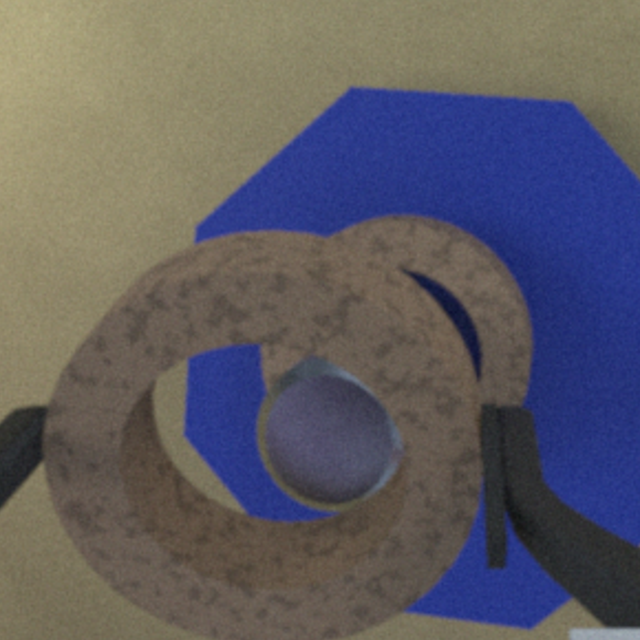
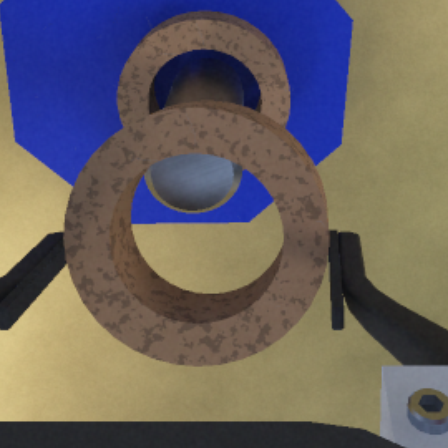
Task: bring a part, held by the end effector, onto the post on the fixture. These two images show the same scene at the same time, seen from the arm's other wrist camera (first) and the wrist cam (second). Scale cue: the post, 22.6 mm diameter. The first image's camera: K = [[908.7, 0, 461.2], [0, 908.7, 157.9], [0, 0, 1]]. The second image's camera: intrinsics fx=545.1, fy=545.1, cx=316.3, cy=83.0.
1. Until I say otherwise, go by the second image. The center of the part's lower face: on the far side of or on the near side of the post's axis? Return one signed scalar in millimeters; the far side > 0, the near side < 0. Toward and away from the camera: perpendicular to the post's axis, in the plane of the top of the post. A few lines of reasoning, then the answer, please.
The second image: leading end at (209, 218), post at (192, 175)
The first image: leading end at (283, 413), post at (328, 439)
Let g be the gap along the axis, d the offset away from the second image's camera, and s the offset to the right in the second image
s ≈ 4.9 mm
In the second image it looks 8.7 mm out along the axis: 0.49 g + 0.87 d - 0.03 s = 8.7
In the first image it looks 1.0 mm out along the axis: 0.42 g - 0.81 d + 0.41 s = 1.0
Solving: g = 8.2 mm, d = 5.5 mm
Answer: 5.5

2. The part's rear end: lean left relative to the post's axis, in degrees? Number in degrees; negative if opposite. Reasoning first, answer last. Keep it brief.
Leading end at (209, 218)
10 mm back along its center line: (199, 234)
If it were straight, that would be at (206, 246)
The difference has a component of 8.4 px left
At about 4.99 px/mm, that's 8.4 / 4.99 = 1.7 mm
Its rear end leans asin(1.7 / 10) = 10° that way, so its leading end points right
Answer: 10

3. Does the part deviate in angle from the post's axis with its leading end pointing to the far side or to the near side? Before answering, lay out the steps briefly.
Leading end at (209, 218)
10 mm back along its center line: (199, 234)
If it were straight, that would be at (206, 246)
The difference has a component of 9.6 px to the near side
At about 4.2 px/mm, that's 9.6 / 4.2 = 2.3 mm
Its rear end leans asin(2.3 / 10) = 13° that way, so its leading end points to the far side
Answer: Far side
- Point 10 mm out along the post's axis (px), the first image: (307, 466)
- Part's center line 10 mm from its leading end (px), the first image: (268, 458)
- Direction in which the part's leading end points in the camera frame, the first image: [0.00, -0.29, 0.96]
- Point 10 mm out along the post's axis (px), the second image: (188, 198)
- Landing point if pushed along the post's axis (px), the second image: (211, 198)
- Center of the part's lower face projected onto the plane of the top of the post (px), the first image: (302, 394)

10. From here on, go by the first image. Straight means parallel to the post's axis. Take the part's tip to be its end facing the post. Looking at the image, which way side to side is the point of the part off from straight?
Left

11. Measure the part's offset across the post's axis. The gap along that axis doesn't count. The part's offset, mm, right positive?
-3.8 mm
